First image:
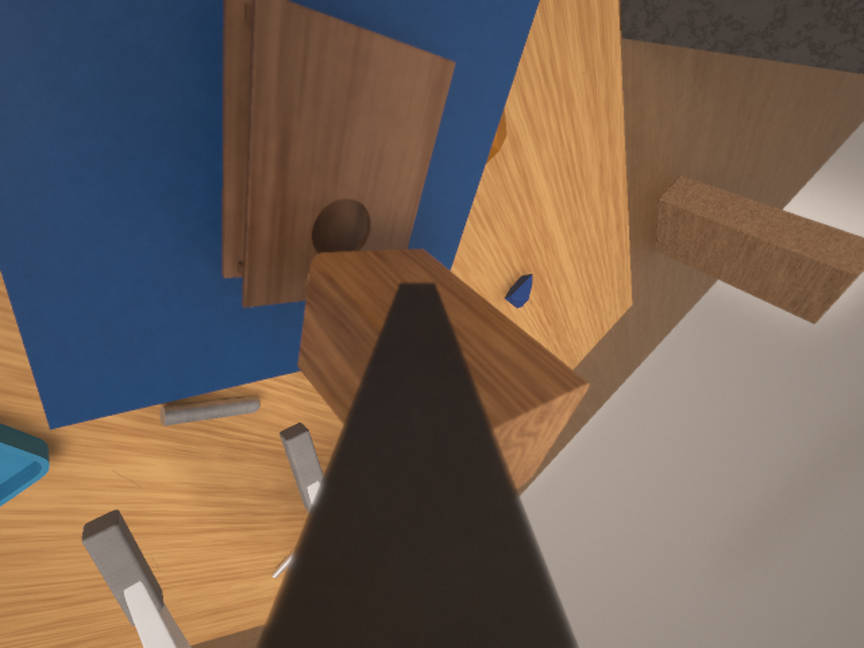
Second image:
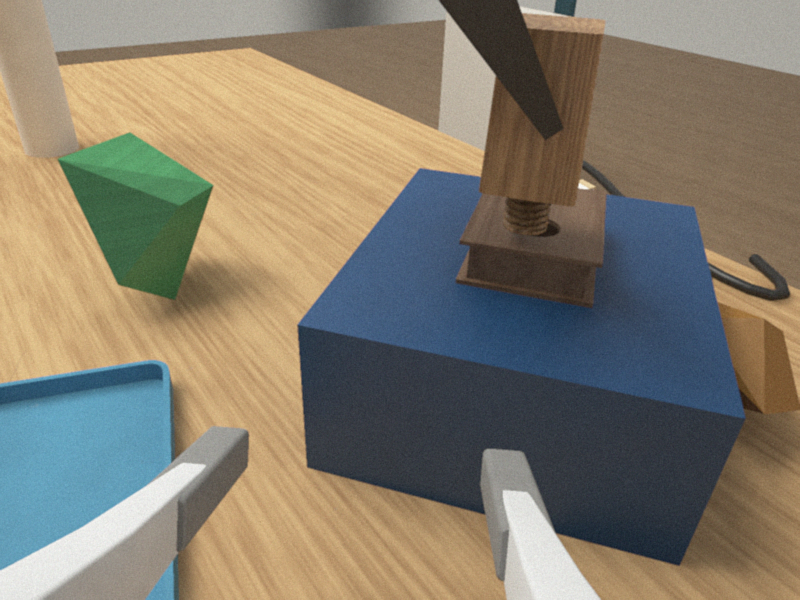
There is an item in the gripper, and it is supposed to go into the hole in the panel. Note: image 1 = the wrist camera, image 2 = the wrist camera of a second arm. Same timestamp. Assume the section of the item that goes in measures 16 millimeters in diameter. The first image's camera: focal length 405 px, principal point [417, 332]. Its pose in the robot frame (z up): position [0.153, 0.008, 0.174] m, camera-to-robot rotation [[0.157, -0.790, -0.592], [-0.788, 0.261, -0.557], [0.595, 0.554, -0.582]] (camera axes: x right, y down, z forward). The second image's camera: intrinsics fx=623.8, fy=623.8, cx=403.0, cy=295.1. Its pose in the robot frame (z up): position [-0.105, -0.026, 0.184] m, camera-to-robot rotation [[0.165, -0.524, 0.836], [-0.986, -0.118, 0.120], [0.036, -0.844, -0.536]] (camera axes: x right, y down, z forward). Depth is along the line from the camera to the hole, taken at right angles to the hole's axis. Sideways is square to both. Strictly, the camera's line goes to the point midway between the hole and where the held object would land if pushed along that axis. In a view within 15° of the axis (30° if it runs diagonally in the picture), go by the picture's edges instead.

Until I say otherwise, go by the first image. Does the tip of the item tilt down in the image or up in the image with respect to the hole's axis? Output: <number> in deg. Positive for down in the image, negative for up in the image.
0.0
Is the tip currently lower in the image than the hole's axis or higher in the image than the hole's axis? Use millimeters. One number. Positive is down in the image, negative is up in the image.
11
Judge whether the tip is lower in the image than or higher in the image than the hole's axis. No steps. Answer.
Lower
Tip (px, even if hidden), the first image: [332, 277]
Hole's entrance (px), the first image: [342, 231]
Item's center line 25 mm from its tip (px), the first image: [383, 329]
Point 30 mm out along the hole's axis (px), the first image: [408, 286]
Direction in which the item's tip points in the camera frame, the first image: [-0.60, -0.55, 0.58]
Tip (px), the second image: [524, 225]
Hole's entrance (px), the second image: [536, 226]
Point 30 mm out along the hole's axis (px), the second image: [549, 146]
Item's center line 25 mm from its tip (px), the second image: [535, 157]
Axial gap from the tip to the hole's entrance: 5 mm
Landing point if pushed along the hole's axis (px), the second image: [522, 237]
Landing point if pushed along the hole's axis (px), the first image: [324, 269]
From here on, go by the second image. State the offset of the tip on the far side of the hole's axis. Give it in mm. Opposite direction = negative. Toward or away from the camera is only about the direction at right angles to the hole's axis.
-11
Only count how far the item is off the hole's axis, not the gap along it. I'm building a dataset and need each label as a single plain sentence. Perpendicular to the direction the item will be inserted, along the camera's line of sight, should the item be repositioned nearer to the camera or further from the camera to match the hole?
It should be repositioned further from the camera.
